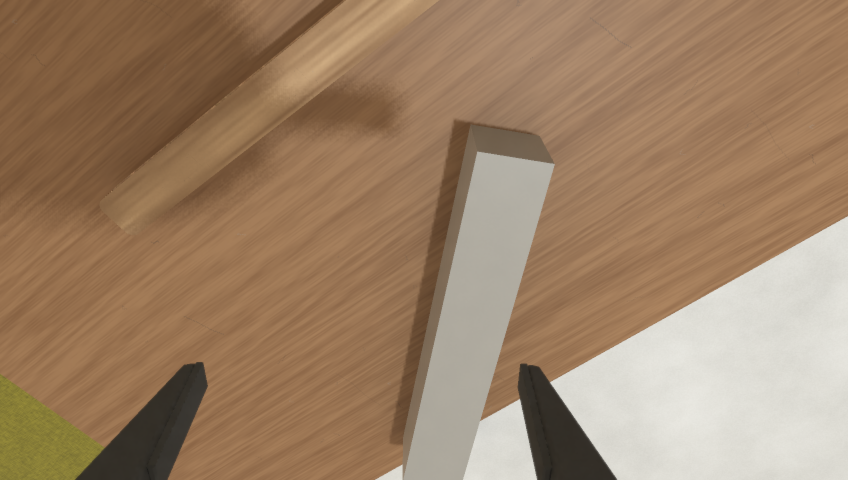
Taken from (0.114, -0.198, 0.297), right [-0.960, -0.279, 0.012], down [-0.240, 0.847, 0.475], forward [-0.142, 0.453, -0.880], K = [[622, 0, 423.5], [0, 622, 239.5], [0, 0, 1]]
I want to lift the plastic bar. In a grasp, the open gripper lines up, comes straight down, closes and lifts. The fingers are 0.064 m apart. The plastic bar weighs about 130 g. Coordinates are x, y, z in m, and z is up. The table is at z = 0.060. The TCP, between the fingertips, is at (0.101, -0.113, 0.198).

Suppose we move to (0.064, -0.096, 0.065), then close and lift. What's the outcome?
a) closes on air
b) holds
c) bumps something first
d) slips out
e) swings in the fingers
b
